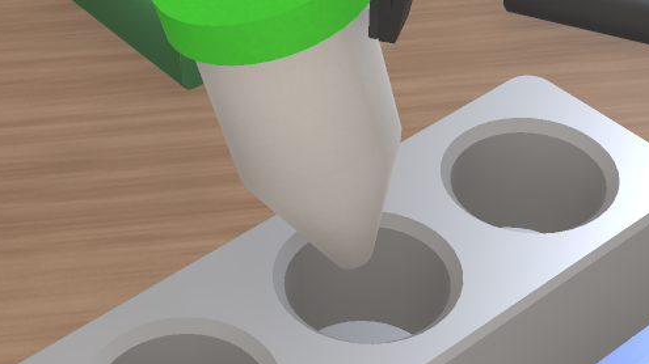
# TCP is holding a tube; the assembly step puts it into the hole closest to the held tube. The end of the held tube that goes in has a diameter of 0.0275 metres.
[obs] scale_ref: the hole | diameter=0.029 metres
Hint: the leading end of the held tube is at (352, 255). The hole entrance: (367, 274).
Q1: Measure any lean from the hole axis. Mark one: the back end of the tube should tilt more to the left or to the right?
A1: right
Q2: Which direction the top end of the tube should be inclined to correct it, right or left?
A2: It should be inclined to the right.
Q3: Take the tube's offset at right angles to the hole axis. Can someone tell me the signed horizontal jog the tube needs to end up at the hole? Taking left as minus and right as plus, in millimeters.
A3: +2.7 mm
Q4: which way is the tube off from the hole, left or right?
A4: left
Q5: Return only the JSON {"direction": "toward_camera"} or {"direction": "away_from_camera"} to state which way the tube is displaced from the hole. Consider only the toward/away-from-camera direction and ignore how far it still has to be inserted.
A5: {"direction": "away_from_camera"}
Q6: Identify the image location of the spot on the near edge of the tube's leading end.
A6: (352, 268)
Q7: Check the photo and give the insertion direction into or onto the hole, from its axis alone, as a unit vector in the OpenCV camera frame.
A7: [0.01, 0.67, 0.75]
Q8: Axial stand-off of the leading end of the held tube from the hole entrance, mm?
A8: 1.0 mm
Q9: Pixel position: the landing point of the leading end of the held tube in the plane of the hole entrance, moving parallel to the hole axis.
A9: (352, 259)
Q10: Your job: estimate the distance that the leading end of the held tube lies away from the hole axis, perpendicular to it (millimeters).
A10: 4.5 mm
